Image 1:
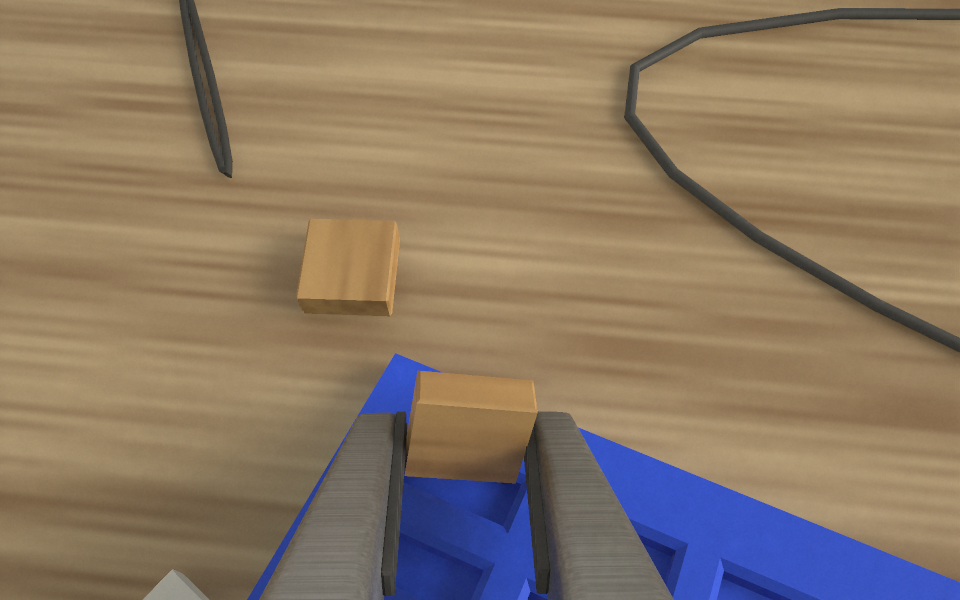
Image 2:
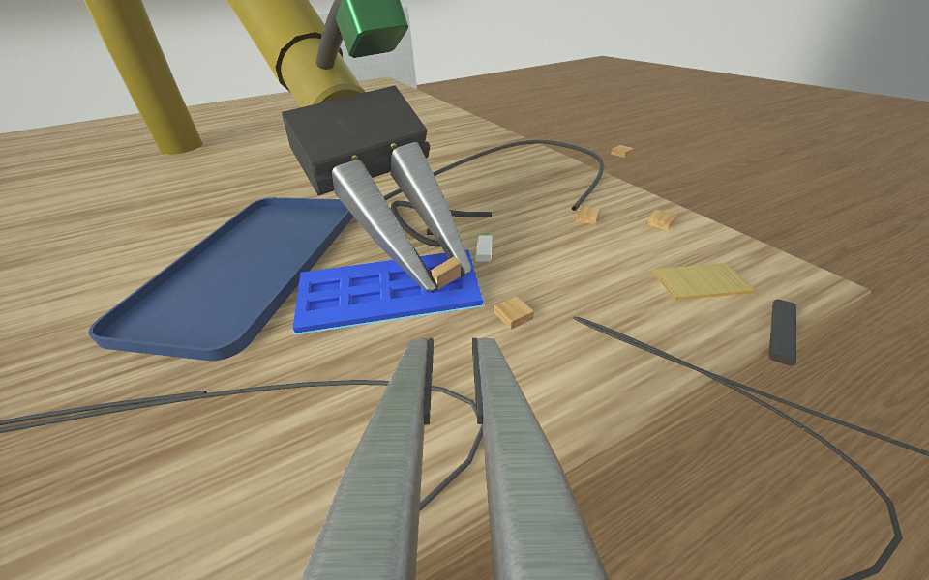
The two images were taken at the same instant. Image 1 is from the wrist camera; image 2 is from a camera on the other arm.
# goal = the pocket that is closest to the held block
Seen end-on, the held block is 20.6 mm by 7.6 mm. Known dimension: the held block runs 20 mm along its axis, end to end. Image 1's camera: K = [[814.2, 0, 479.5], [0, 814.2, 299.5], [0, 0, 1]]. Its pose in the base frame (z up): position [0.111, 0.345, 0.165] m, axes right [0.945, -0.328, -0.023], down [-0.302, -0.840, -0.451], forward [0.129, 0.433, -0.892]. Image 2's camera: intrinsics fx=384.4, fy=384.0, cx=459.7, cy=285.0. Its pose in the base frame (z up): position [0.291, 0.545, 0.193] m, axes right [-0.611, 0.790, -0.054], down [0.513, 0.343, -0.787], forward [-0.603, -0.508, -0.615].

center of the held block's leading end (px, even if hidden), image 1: [459, 464]
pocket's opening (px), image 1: [459, 478]
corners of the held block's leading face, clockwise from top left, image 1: [407, 447], [509, 454], [512, 482], [406, 475]
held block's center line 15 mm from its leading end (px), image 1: [472, 411]
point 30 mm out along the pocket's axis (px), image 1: [465, 402]
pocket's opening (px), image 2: [446, 284]
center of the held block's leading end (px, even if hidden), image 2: [446, 279]
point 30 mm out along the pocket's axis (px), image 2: [444, 257]
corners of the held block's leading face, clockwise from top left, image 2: [433, 282], [454, 270], [459, 276], [438, 289]
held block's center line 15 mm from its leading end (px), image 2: [446, 270]
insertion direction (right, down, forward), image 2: [0.02, 0.66, 0.75]
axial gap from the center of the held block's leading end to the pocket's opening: 6.1 mm
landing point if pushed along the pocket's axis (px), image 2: [447, 284]
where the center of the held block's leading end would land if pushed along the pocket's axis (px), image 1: [458, 478]

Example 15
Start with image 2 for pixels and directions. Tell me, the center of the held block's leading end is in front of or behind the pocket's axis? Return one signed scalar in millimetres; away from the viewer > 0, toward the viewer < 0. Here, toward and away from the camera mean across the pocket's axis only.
0.1

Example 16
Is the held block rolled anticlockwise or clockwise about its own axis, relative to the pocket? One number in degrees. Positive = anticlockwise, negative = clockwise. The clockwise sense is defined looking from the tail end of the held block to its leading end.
24.7

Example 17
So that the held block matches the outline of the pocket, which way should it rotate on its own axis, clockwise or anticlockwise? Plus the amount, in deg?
24.7° clockwise

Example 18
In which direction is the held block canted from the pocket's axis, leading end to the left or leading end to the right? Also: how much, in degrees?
0.7° left

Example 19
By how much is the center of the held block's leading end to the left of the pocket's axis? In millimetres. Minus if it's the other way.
-0.2

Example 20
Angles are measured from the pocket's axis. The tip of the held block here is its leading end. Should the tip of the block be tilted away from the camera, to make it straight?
No

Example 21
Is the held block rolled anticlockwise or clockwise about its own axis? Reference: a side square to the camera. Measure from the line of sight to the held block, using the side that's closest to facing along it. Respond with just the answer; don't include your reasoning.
anticlockwise

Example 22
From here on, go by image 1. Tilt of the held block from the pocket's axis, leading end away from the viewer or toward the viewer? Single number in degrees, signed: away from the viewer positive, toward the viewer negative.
-13.9

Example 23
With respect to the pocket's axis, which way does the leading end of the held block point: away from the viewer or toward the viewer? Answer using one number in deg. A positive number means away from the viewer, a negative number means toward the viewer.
-13.9
